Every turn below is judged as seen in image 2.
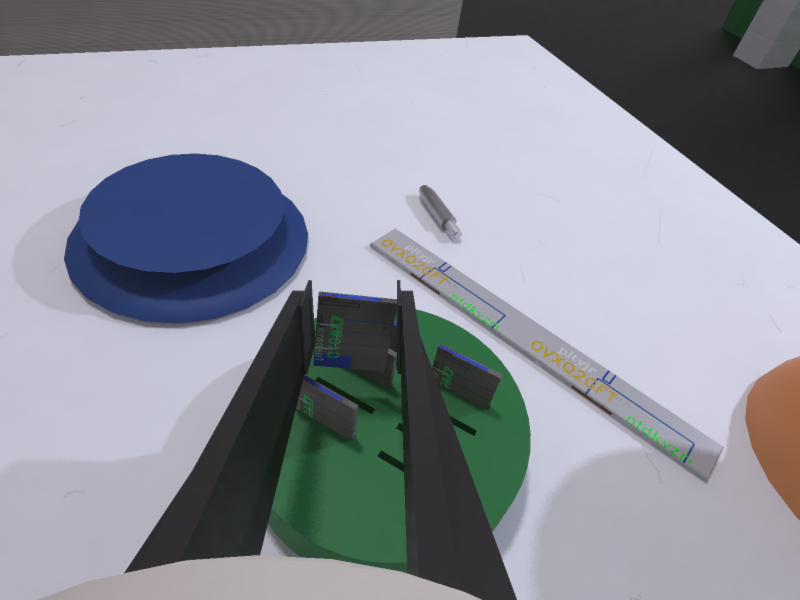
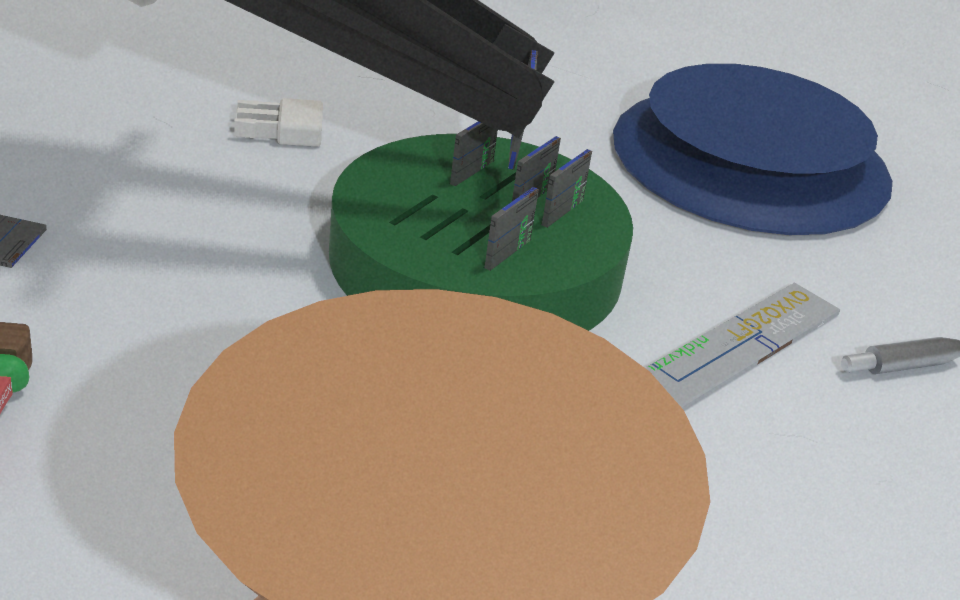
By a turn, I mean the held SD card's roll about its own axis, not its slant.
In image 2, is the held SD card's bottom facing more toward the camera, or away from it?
Away

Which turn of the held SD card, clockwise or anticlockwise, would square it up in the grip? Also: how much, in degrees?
0 degrees
